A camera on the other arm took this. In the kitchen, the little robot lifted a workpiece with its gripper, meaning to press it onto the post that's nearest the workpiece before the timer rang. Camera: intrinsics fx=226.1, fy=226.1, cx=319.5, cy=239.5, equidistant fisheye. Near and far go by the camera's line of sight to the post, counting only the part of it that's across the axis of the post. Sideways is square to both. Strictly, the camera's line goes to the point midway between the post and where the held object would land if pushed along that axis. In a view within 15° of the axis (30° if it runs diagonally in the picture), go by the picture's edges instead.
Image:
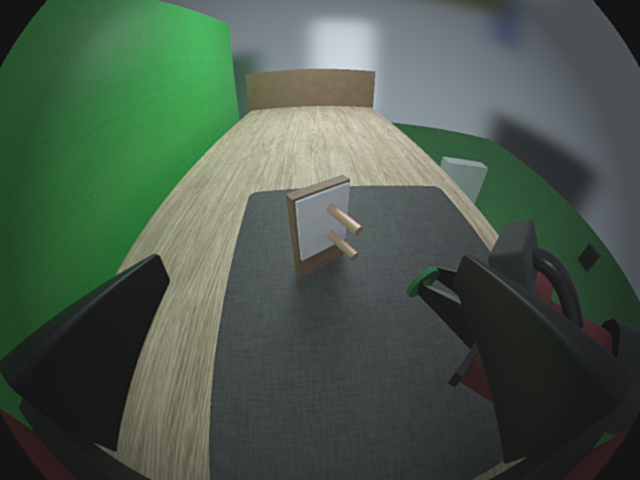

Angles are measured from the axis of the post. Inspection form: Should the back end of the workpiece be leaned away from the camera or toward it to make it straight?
The back end should be leaned 7° away from the camera.
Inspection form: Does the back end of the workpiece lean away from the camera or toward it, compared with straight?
The back end leans 7° toward the camera.
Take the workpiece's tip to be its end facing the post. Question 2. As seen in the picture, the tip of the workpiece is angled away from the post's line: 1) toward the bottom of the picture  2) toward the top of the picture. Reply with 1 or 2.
2
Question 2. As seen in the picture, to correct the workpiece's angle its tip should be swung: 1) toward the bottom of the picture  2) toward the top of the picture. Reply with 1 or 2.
1
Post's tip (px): (358, 231)
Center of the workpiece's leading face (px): (421, 280)
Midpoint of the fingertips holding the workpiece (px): (426, 279)
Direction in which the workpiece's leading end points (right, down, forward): [-0.39, -0.64, 0.66]
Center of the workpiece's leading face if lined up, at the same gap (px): (420, 283)
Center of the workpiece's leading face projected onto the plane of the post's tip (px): (359, 228)
